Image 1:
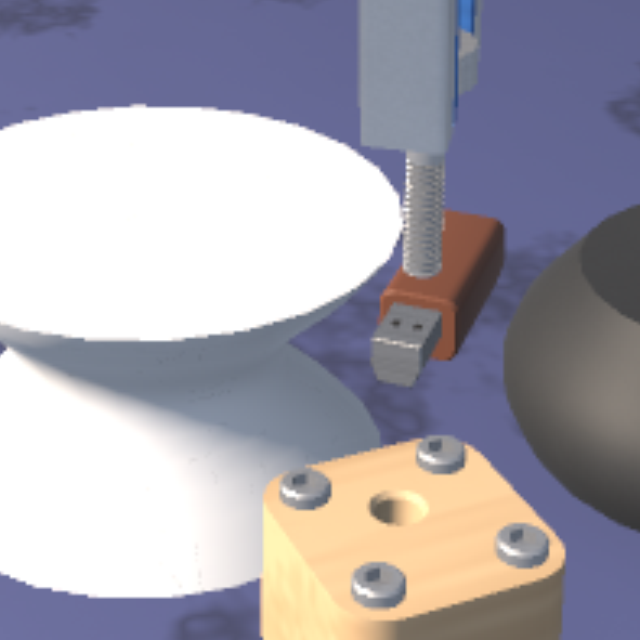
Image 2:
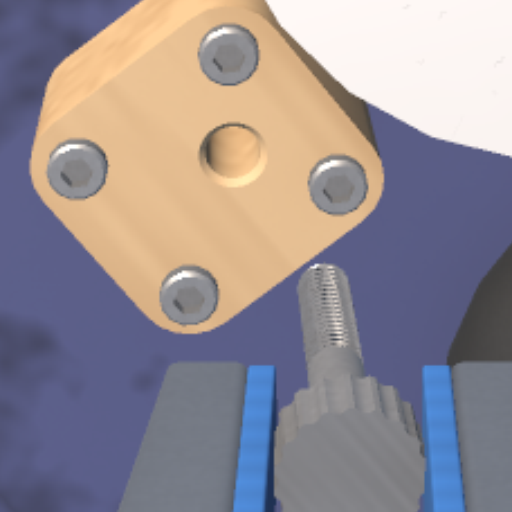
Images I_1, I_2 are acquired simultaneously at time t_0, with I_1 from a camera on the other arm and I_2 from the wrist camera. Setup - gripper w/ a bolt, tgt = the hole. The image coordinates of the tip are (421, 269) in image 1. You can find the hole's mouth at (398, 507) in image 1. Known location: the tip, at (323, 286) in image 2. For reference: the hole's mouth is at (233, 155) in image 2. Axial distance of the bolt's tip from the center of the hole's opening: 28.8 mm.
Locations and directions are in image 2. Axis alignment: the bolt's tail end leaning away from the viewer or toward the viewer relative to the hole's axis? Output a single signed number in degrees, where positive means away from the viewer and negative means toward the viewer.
0

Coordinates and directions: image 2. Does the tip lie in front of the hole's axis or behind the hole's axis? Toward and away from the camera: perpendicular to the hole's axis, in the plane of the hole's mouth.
Behind

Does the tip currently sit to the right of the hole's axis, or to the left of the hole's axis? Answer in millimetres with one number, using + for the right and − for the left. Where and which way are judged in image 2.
7.8

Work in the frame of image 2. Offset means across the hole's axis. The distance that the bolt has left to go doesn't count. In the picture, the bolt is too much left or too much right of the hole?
Too much right

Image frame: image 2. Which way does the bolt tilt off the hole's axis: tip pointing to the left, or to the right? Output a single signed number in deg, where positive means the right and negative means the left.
0

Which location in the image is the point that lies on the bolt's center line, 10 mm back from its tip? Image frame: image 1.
(424, 195)

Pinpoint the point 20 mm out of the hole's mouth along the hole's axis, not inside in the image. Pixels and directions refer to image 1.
(402, 363)

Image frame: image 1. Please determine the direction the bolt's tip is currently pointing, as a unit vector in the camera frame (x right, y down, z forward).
[-0.02, 0.97, 0.25]

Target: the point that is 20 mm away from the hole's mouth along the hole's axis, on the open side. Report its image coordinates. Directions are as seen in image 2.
(237, 238)

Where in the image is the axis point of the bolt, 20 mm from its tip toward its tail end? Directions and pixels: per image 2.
(340, 403)

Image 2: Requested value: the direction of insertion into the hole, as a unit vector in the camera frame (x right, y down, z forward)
[-0.08, -0.23, 0.97]

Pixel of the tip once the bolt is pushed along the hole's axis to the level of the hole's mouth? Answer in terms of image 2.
(305, 159)

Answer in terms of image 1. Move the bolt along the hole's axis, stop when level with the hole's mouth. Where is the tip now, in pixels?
(414, 472)
